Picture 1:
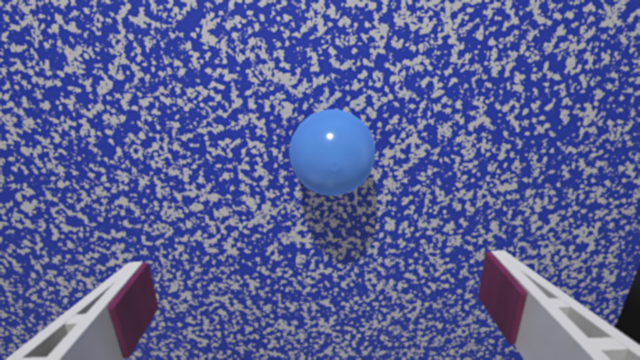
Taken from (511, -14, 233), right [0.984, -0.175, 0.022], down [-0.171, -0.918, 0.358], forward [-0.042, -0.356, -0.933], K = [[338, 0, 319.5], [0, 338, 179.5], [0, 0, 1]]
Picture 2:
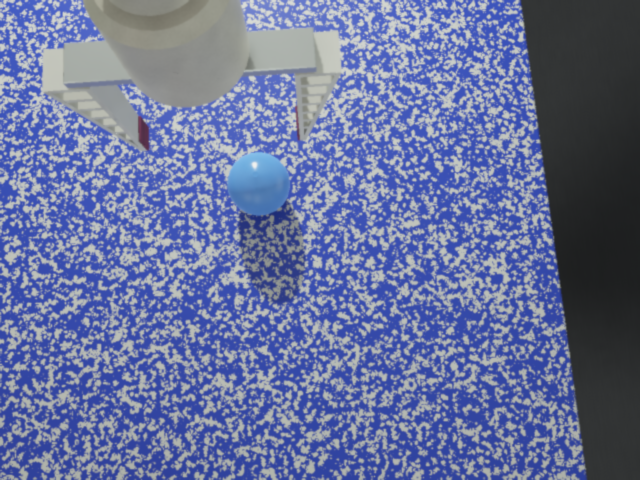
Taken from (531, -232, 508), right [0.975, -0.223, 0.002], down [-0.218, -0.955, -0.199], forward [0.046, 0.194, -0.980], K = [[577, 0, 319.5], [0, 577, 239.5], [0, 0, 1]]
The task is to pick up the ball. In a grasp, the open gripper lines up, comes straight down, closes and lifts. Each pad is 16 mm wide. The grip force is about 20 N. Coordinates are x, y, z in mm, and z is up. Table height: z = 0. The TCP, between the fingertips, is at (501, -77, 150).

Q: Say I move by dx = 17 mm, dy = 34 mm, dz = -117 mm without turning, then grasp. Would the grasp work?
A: No.

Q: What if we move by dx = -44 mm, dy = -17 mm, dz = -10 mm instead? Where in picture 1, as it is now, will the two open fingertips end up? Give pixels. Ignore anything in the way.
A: (61, 326) and (341, 317)
